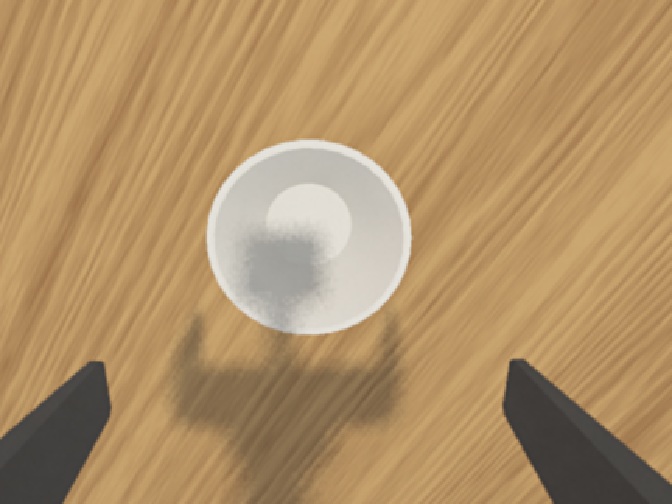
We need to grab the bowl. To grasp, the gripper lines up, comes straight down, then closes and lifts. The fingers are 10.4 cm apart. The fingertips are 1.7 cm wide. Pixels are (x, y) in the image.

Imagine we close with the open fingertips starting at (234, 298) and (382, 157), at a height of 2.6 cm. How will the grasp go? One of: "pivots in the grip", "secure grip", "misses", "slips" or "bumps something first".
secure grip
